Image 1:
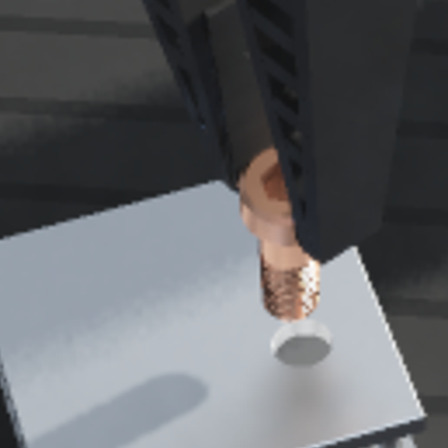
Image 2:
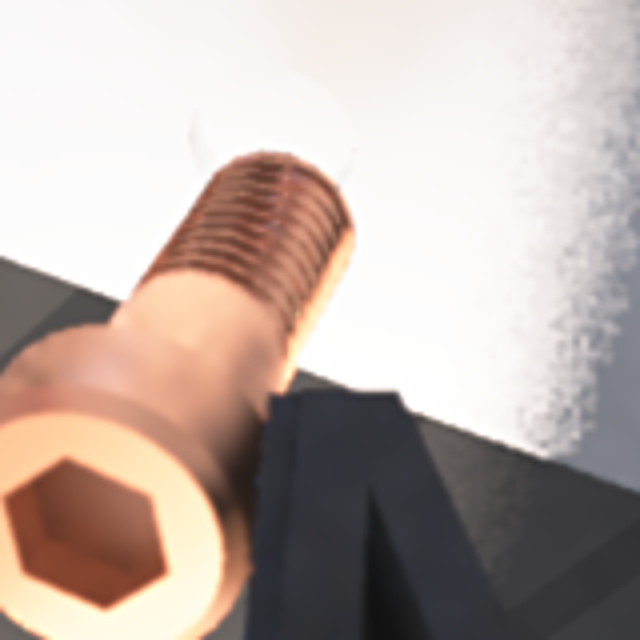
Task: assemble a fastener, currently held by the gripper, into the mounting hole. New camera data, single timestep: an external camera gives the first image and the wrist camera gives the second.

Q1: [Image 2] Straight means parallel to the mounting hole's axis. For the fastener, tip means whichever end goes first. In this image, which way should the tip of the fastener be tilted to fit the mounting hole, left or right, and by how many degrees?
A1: Left, 8 degrees
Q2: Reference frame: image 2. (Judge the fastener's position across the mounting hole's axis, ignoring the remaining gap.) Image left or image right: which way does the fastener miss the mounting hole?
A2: Image right
